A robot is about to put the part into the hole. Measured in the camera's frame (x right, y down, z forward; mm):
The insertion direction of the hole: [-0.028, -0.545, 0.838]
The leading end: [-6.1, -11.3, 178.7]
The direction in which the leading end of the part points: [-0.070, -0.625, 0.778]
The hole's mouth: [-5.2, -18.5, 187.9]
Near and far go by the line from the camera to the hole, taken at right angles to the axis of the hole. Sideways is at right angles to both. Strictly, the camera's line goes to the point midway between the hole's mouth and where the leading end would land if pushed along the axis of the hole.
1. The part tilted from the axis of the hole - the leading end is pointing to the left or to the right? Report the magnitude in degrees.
left, 2°
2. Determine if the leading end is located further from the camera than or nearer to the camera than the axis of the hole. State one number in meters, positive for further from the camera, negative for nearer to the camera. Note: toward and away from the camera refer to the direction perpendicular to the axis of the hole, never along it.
0.0010
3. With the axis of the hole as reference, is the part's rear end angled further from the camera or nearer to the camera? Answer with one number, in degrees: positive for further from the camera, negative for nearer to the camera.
6
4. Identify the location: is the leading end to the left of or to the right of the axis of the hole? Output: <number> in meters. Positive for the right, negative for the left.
-0.0013
